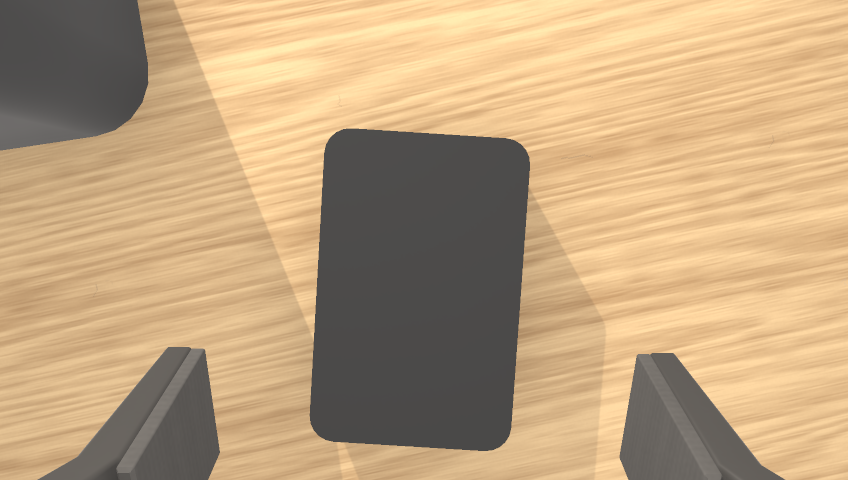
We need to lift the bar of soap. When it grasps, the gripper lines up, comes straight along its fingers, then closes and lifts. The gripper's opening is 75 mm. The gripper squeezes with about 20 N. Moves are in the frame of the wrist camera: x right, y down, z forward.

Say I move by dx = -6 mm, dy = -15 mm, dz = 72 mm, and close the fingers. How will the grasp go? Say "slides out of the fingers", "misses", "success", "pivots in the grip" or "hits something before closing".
success

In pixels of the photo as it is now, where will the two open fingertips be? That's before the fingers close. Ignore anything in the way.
[274, 289] and [526, 292]

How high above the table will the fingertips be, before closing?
17 mm

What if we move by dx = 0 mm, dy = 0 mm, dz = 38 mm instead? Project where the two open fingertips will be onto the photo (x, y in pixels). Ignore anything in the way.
[266, 361] and [575, 364]

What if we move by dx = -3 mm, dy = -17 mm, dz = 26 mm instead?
[238, 294] and [575, 298]

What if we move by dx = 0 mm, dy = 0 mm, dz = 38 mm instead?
[266, 360] and [575, 364]

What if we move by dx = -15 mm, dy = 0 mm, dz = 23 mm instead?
[179, 374] and [522, 378]

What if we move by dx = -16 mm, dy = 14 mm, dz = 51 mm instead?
[218, 404] and [503, 408]
